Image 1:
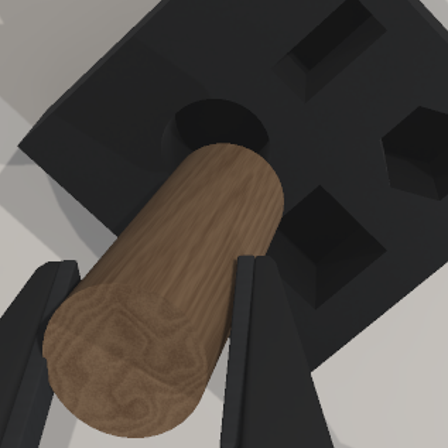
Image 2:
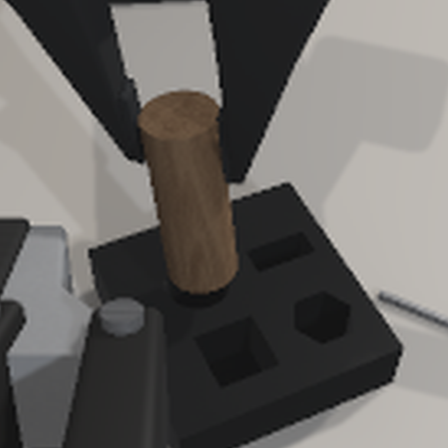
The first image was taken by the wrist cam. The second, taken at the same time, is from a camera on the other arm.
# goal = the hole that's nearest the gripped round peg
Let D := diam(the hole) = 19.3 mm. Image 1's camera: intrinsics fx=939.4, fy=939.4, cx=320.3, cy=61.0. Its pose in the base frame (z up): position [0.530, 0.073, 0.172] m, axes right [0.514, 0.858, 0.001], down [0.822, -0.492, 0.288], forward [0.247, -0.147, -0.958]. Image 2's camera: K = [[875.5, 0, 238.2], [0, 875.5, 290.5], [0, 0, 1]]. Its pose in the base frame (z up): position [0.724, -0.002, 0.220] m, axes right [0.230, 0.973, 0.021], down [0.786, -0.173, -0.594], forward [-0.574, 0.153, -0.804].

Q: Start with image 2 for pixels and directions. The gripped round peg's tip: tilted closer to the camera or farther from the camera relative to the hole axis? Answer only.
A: closer
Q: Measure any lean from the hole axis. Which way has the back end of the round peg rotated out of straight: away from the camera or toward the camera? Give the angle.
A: Away from the camera, 6°
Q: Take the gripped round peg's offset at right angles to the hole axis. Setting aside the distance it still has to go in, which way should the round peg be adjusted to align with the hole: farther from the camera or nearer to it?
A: Farther
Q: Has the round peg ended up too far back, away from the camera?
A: No
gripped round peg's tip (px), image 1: (226, 198)
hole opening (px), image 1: (215, 150)
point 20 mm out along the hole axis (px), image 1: (202, 199)
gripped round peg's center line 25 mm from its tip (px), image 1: (186, 263)
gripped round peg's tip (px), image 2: (202, 267)
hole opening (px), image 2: (197, 281)
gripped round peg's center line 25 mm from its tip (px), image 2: (192, 198)
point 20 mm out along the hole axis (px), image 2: (196, 236)
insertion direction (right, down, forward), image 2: [-0.02, 0.59, 0.80]
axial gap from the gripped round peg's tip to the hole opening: 12.1 mm
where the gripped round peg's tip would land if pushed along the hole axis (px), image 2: (203, 293)
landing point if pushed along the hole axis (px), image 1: (233, 169)
